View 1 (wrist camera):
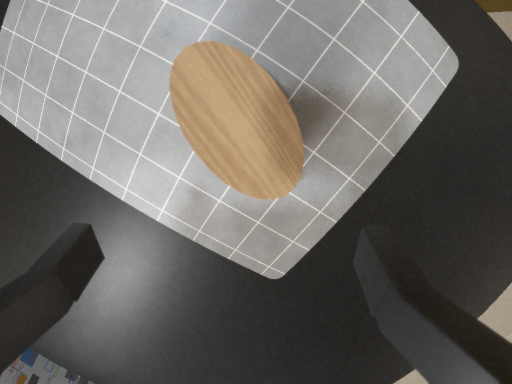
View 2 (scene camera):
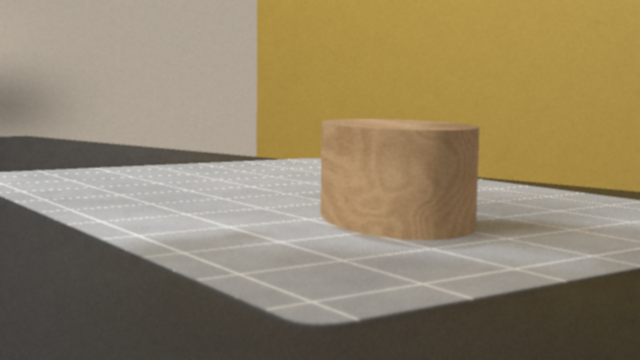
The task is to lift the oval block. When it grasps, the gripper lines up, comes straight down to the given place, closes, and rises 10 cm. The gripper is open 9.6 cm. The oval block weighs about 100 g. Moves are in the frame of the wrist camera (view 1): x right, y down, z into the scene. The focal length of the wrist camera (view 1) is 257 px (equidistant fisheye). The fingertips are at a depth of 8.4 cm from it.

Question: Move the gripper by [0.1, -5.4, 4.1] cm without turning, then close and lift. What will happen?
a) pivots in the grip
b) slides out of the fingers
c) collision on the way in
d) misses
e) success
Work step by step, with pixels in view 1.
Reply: Open fingertips: [144, 127] and [327, 122]
Their height above the table: 4.5 cm
Way in: clear.
Between the pads: nothing. They close 0.7 cm short of it.
Answer: d

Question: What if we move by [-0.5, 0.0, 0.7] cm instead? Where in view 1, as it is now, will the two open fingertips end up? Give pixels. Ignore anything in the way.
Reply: [98, 237] and [337, 242]

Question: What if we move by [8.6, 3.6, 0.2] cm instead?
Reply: [319, 332] and [491, 297]

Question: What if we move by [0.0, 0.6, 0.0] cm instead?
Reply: [99, 256] and [355, 262]

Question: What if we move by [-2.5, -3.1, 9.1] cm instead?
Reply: [139, 176] and [270, 173]
